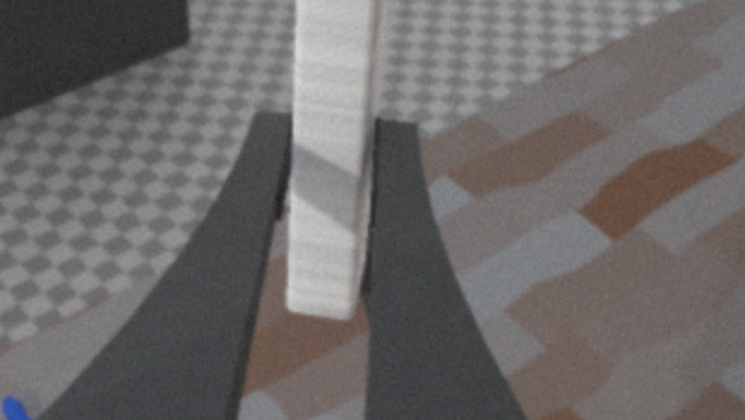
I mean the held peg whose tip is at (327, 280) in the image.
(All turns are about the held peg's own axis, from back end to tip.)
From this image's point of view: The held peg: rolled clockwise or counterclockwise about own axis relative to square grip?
clockwise

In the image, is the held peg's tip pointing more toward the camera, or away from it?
away
